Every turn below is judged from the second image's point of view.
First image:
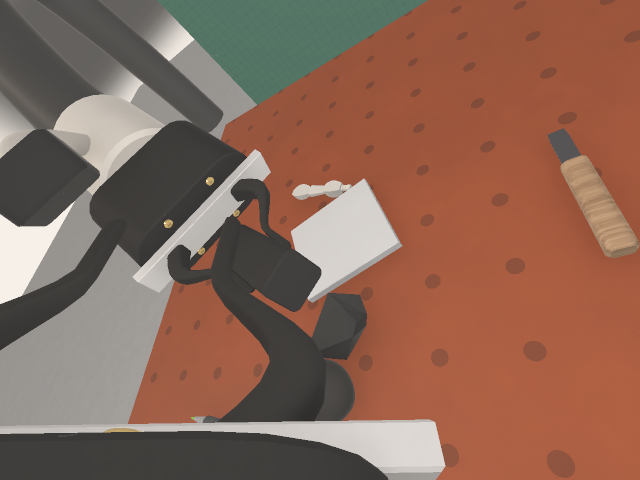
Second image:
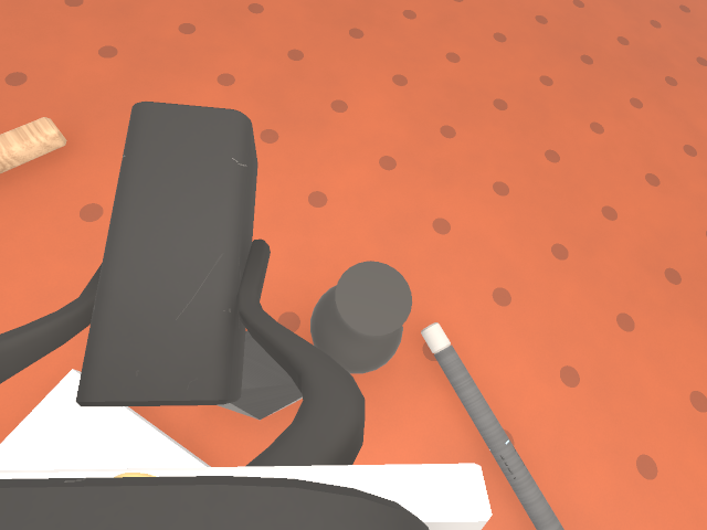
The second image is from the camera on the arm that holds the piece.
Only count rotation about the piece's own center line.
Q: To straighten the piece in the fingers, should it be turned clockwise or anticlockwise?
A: anticlockwise
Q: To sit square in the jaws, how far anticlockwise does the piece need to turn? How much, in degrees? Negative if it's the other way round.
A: +9
